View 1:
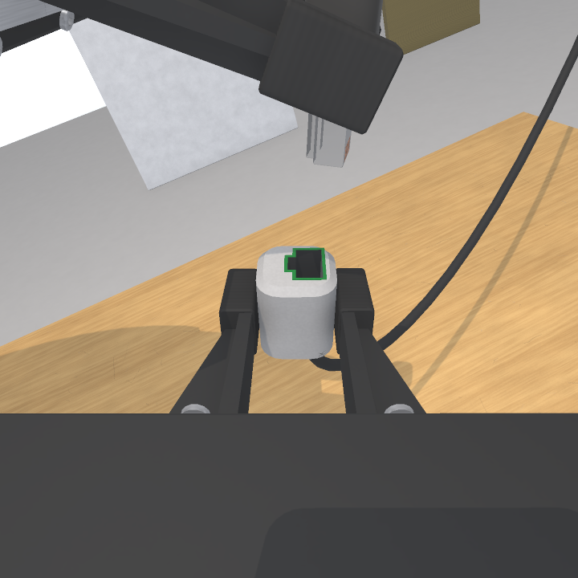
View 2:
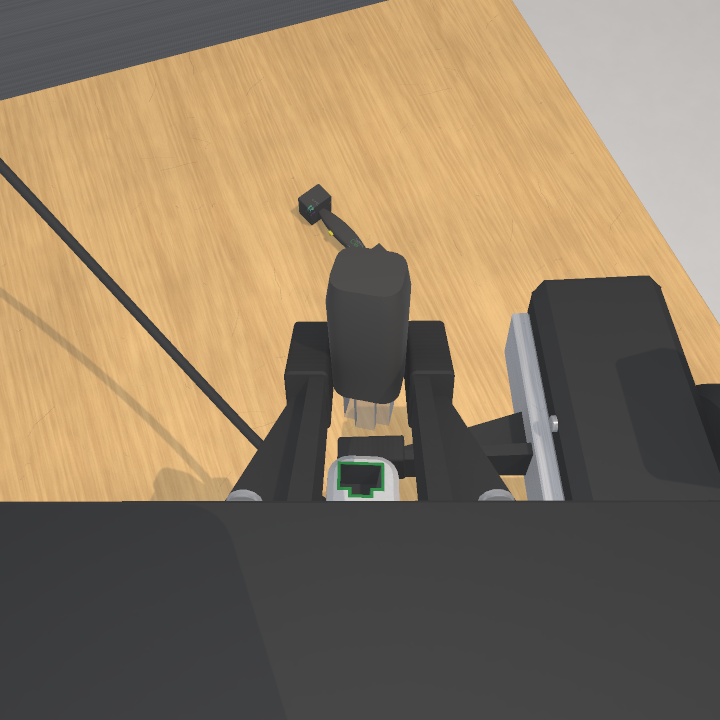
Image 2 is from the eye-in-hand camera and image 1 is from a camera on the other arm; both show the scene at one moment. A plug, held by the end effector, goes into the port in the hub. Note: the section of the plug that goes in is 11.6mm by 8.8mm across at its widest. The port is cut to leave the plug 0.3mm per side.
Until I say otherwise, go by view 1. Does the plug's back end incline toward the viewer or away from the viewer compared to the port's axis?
Away
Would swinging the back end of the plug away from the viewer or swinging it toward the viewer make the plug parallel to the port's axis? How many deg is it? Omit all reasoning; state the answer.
5° toward
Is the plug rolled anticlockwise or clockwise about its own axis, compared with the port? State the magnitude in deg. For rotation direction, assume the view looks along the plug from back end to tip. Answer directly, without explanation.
13° clockwise
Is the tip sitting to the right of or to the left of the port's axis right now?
Right
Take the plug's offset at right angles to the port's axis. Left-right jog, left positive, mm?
4.8 mm
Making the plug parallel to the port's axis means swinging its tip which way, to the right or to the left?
Right
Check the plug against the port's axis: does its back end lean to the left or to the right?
Right
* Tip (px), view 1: [331, 157]
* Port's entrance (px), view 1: [308, 263]
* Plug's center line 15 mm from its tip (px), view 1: [337, 88]
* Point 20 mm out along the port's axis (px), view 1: [310, 198]
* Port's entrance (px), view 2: [360, 476]
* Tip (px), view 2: [369, 411]
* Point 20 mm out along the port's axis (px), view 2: [366, 446]
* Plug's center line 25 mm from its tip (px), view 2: [369, 352]
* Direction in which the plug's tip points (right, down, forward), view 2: [0.02, 0.59, 0.80]
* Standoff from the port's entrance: 30.9 mm
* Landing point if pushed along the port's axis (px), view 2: [361, 461]
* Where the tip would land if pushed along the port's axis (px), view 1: [326, 263]
